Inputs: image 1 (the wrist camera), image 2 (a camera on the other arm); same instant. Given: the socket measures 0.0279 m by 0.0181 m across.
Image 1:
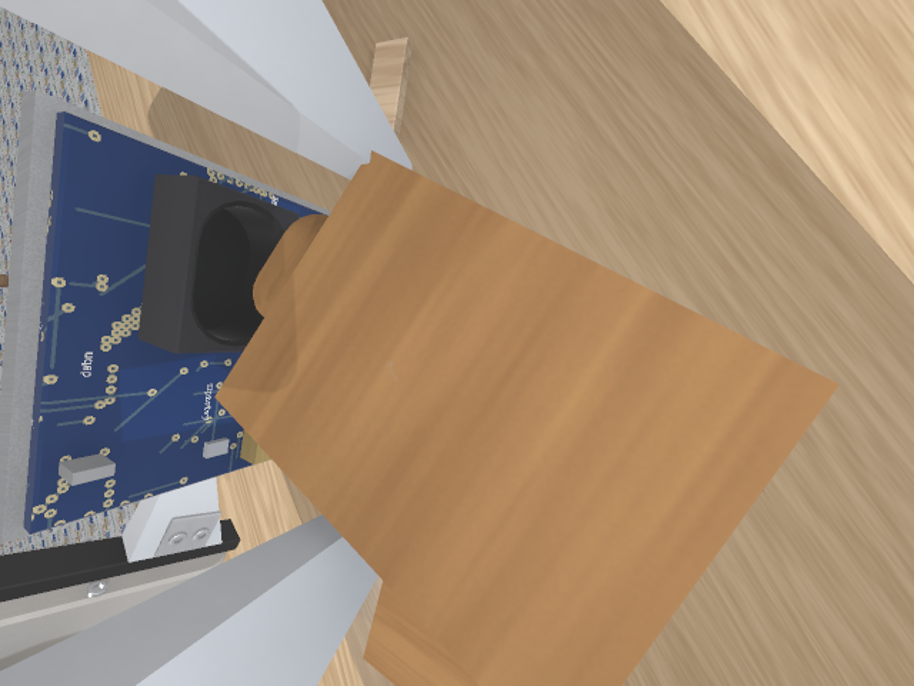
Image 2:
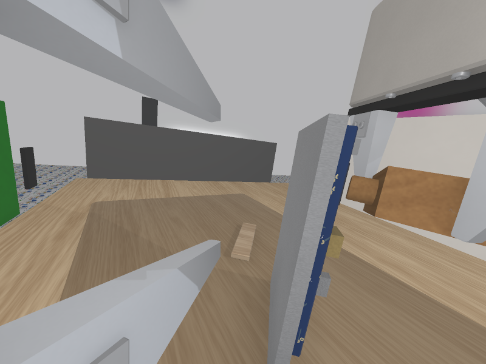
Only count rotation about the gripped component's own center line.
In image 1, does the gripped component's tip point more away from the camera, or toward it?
away
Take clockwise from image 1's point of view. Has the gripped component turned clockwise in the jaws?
yes
